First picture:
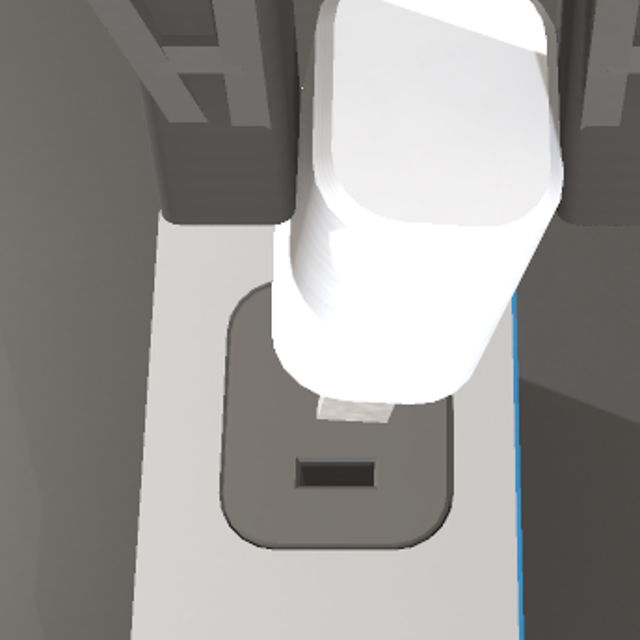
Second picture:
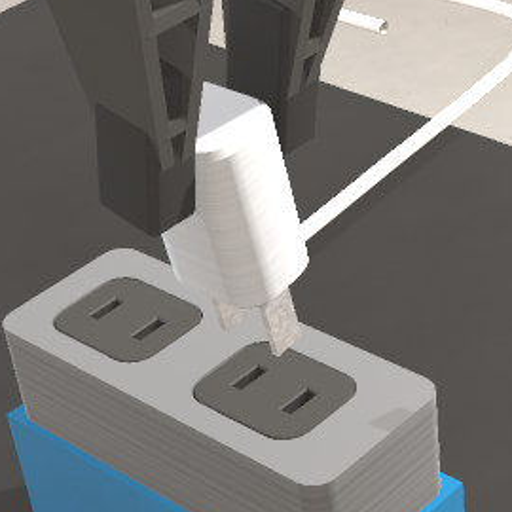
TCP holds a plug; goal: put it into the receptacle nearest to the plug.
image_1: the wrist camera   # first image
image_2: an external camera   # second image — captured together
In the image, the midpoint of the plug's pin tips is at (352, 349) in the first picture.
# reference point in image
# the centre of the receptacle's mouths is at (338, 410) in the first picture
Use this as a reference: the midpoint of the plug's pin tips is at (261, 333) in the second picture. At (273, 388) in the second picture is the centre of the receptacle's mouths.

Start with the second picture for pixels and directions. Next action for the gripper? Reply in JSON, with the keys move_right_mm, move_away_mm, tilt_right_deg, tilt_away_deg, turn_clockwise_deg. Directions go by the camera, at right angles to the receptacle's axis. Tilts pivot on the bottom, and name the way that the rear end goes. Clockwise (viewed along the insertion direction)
{"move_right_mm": 0.8, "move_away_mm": 1.9, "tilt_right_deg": 7, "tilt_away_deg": 7, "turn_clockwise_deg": 0}
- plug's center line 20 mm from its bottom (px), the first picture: (384, 259)
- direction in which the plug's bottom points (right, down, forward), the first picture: [-0.16, 0.45, 0.88]
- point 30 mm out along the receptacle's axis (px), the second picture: (255, 254)
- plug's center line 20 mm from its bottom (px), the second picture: (236, 250)
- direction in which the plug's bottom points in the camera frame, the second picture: [0.21, 0.70, 0.69]
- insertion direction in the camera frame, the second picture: [0.11, 0.79, 0.60]
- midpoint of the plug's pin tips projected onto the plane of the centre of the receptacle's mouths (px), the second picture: (270, 395)
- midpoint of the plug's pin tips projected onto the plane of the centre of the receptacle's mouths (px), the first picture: (357, 402)
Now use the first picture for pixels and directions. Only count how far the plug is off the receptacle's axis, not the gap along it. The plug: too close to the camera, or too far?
Too far
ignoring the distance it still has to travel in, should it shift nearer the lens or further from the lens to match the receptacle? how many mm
nearer the lens, 0.6 mm
